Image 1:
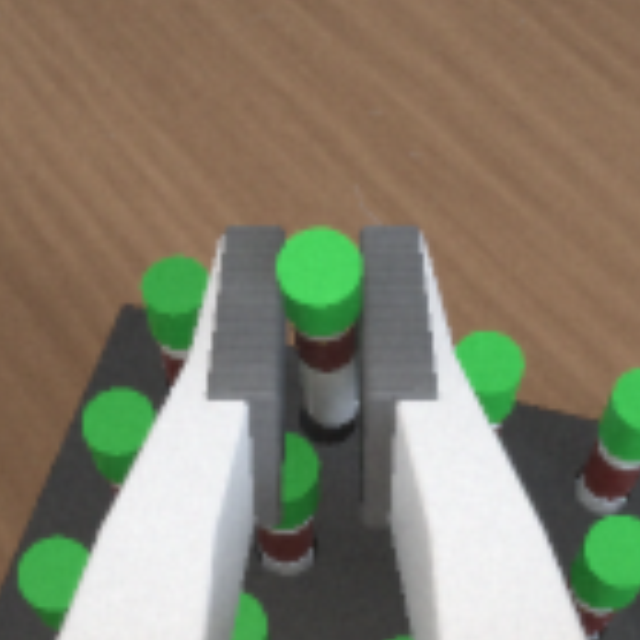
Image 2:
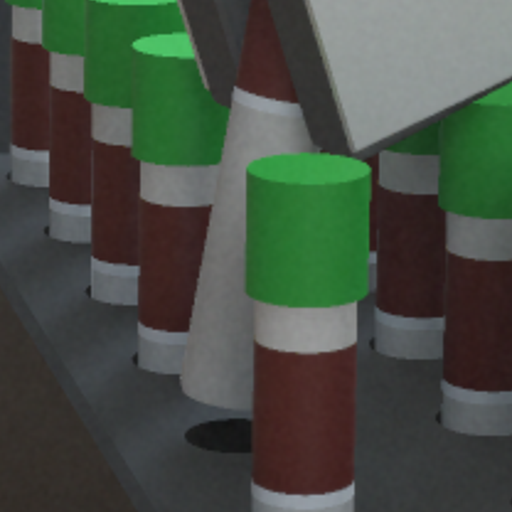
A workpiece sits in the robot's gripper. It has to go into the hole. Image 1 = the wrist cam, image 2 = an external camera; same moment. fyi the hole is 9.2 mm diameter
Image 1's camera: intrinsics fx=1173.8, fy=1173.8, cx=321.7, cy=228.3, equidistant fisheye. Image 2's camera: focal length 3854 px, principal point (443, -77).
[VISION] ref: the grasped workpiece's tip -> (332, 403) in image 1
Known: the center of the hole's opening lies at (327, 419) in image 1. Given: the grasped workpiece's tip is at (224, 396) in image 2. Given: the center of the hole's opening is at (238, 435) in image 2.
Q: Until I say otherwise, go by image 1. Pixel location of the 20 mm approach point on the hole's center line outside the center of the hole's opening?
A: (328, 356)
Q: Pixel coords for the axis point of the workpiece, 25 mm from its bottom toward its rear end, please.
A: (326, 347)
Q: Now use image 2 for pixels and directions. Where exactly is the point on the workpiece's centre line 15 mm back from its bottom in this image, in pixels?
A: (257, 226)
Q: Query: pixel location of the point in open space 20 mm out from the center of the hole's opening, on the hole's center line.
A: (242, 208)
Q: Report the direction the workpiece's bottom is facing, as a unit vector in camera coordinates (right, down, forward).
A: [-0.19, 0.97, 0.12]
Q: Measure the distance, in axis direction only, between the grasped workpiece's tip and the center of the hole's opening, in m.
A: 0.0034 m
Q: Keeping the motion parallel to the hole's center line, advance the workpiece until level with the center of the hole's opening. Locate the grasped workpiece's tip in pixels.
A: (224, 435)
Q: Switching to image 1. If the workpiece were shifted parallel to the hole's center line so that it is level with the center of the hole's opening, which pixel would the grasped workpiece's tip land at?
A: (332, 413)
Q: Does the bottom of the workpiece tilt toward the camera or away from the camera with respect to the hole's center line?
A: Away
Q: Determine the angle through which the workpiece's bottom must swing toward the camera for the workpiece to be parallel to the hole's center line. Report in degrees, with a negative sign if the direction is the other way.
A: 10
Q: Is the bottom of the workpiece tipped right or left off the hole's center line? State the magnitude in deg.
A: Right, 2°
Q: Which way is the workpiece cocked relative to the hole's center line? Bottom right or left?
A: Right
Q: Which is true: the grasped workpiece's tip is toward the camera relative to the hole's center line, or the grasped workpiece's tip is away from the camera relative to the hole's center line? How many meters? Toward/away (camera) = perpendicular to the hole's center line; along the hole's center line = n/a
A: Away, 0.0011 m
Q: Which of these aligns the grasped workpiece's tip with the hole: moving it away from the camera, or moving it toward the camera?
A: Toward
